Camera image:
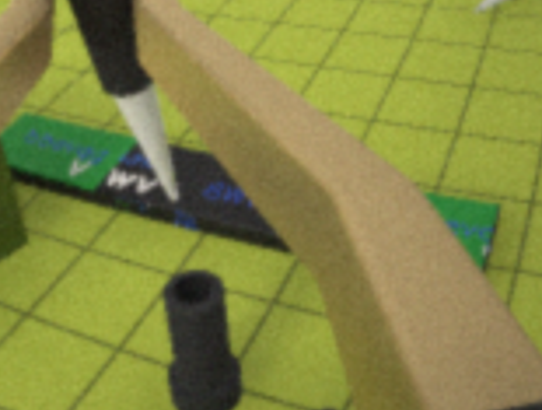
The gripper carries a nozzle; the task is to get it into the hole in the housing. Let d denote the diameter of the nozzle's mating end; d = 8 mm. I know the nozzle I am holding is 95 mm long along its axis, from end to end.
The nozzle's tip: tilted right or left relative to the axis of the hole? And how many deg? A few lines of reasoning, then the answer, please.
Tip at [174, 198]
30 mm back along its center line: [127, 71]
If it were straight, that would be at [155, 64]
The difference has a component of 29.1 px left
At about 5.72 px/mm, that's 29.1 / 5.72 = 5.1 mm
Its top leans asin(5.1 / 30) = 10° that way, so its tip points right
Final answer: Right, 10 degrees

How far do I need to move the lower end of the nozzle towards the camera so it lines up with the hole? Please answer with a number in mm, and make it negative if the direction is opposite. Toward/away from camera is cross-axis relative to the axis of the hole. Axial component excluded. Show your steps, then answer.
Tip at [174, 198], hole at [193, 289]
Gap along the axis ≈ 26.1 mm
Pushed straight in, it lands at [187, 291]
Its miss has a component of 1.4 px towards the camera
Scale that way ≈ 3.27 px/mm
Offset = 1.4 / 3.27 = 0.4 mm
Final answer: -0.4
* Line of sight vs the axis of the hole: 45 degrees
